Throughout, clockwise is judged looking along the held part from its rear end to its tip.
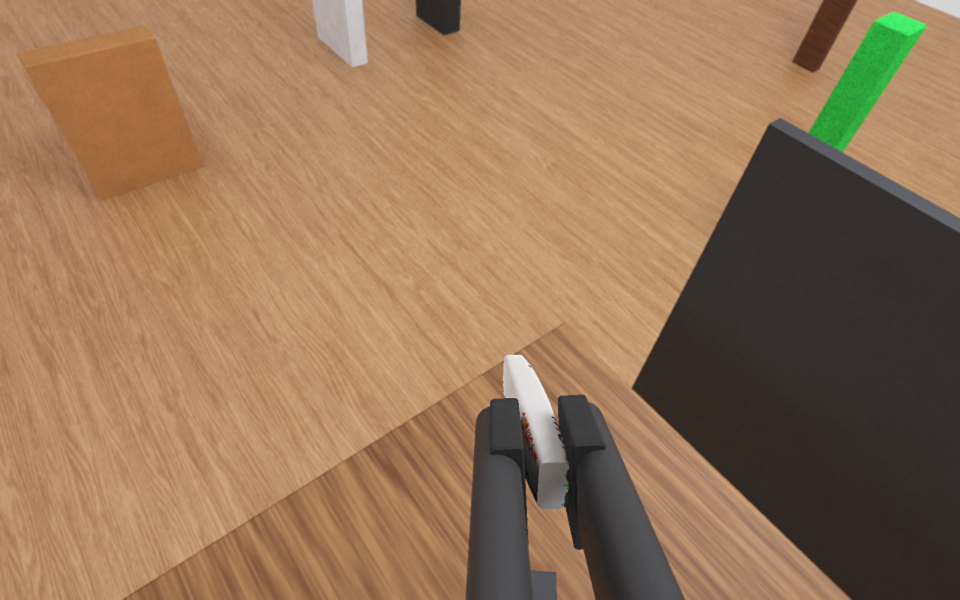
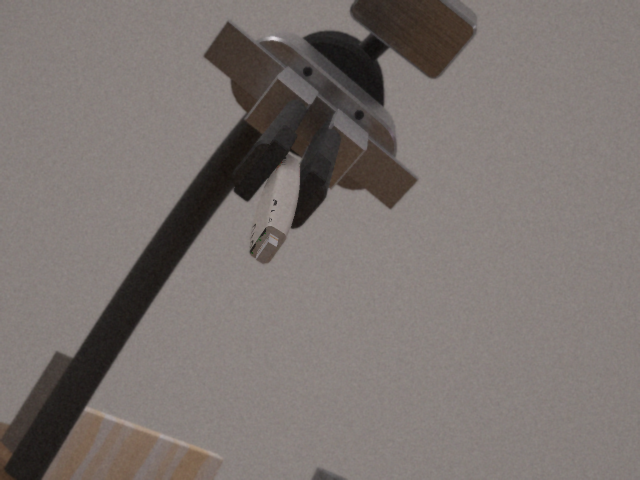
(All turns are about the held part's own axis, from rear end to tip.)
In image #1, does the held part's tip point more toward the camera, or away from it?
Away
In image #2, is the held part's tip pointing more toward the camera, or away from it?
Toward
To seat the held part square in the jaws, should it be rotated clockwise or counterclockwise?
Counterclockwise
